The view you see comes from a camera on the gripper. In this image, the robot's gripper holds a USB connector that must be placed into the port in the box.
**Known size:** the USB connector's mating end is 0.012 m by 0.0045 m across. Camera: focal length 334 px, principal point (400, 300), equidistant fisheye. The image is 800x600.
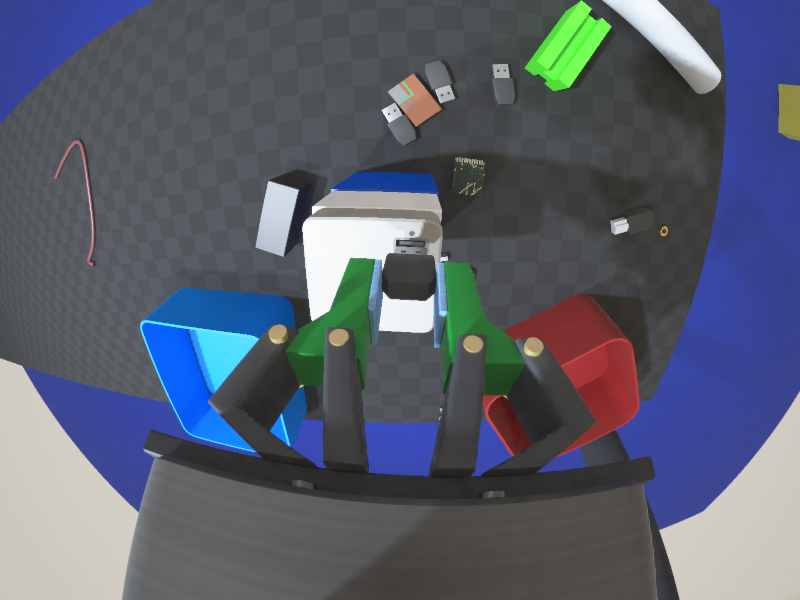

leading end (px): (410, 252)
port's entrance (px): (411, 245)
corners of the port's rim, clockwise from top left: (395, 239), (426, 241), (426, 252), (395, 250)
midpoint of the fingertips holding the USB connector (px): (409, 279)
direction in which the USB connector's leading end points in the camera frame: [0.05, -0.47, 0.88]
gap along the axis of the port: 0.7 cm
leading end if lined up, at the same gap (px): (410, 252)
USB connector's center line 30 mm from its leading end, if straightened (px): (409, 287)
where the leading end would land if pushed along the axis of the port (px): (411, 245)
